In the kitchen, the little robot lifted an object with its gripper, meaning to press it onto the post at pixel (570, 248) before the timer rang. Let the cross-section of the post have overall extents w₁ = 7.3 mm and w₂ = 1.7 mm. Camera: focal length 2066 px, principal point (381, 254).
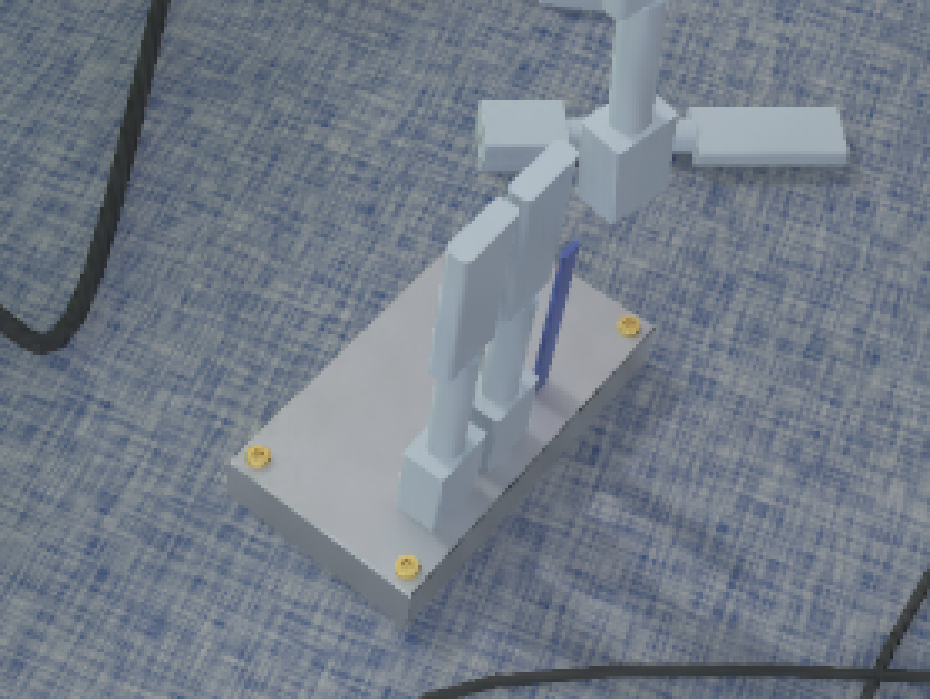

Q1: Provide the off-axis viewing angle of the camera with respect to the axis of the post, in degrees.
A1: 39

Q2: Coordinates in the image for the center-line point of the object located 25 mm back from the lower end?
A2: (629, 117)

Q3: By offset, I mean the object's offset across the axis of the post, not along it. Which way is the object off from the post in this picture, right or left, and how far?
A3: Right, 8 mm

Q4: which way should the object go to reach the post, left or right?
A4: left

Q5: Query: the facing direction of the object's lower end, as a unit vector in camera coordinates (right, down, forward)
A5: [0.02, 0.60, 0.80]

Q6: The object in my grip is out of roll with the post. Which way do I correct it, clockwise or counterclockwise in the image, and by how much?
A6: Counterclockwise, by 13°.

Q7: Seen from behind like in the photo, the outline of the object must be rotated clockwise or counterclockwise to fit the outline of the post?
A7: counterclockwise

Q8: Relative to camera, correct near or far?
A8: Far

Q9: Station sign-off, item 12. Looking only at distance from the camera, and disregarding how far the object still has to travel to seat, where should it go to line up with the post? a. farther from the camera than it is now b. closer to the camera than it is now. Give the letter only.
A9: a

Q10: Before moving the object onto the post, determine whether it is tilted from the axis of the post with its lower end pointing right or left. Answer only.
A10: right

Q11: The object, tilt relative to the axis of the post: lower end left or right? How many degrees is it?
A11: 5° right

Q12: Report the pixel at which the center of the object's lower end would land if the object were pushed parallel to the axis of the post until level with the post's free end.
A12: (600, 270)

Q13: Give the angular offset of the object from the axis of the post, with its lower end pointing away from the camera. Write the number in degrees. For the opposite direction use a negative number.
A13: 2

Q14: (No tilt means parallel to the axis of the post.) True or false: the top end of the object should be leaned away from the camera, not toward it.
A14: True
